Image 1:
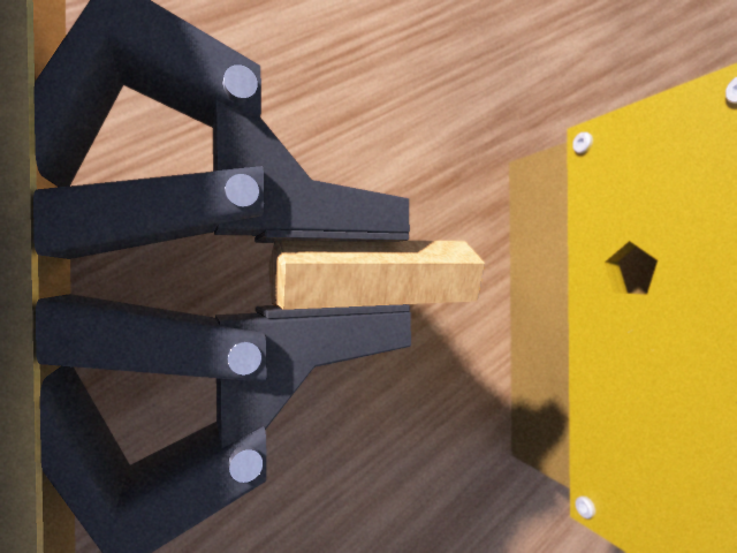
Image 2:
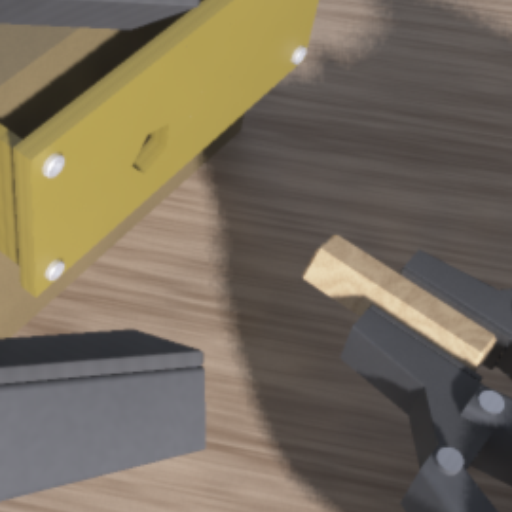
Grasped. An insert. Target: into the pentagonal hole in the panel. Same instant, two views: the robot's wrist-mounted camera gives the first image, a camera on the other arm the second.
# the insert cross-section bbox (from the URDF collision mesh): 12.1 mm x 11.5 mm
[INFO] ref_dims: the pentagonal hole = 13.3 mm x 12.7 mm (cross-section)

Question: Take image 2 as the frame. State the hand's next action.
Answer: It's lined up and straight, so slide it straight in.
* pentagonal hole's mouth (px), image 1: (629,270)
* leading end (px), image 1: (468,273)
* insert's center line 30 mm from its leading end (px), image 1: (319,275)
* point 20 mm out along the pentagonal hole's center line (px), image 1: (565,271)
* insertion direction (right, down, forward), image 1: [0.93, -0.01, 0.38]
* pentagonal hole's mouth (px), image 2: (151,149)
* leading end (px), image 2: (317,258)
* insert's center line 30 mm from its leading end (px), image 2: (444,341)
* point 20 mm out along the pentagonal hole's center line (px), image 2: (222,195)
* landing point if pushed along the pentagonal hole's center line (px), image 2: (152,150)
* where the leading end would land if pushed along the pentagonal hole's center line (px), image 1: (628,271)
